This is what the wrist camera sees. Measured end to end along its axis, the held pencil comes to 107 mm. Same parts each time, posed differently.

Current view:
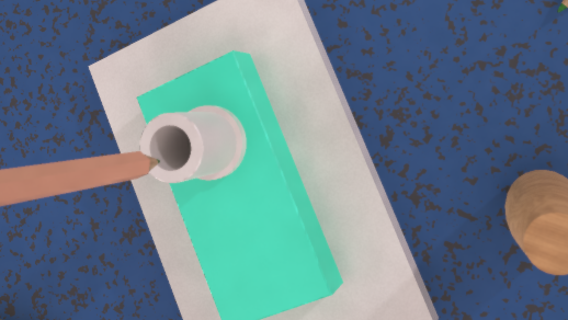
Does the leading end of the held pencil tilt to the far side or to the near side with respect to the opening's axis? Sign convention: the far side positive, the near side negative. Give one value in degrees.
-3
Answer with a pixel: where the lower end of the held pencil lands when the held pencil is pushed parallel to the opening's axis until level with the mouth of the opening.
(171, 159)
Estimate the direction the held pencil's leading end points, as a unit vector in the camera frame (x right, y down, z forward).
[0.39, -0.01, 0.92]

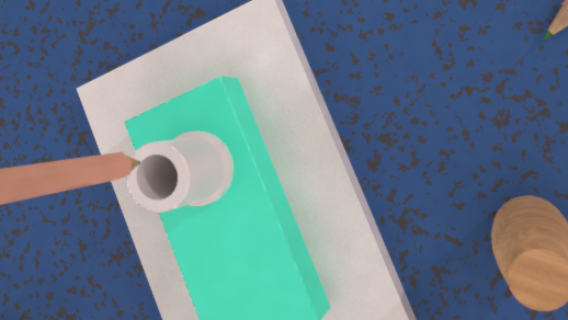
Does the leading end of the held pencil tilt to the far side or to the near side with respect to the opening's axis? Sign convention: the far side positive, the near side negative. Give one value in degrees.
1
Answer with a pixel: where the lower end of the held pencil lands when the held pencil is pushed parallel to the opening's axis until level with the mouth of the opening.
(149, 160)
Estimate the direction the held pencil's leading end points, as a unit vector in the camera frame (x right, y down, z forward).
[0.33, 0.00, 0.95]

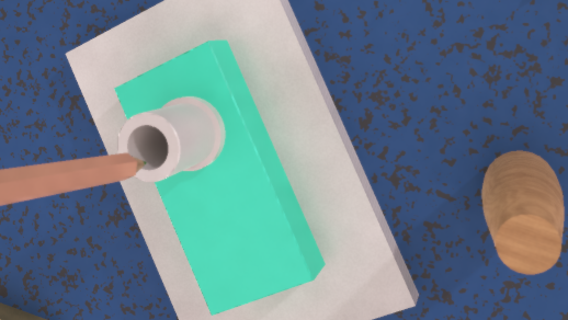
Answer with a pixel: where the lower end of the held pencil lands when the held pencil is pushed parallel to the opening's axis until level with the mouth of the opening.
(155, 159)
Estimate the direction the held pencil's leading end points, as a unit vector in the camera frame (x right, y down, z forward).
[0.34, 0.00, 0.94]
